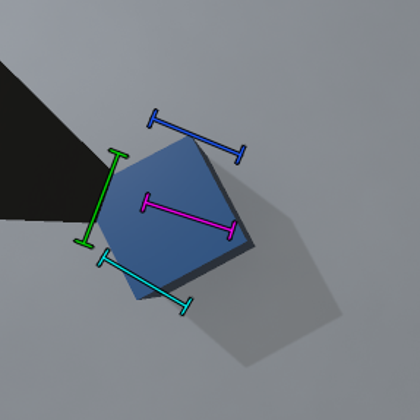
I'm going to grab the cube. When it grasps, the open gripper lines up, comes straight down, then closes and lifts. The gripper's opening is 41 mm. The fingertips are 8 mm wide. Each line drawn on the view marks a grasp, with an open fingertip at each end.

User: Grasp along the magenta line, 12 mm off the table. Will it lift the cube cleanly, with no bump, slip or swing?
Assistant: No
